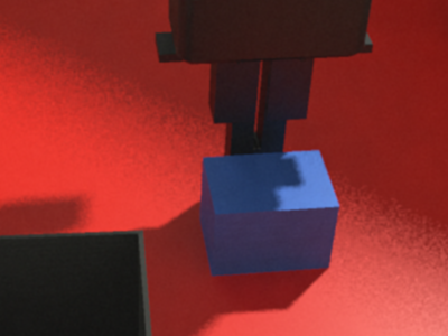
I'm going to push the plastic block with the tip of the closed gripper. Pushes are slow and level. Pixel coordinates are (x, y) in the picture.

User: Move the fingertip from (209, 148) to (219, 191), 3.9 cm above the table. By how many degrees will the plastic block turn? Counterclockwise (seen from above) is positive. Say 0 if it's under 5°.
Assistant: 29
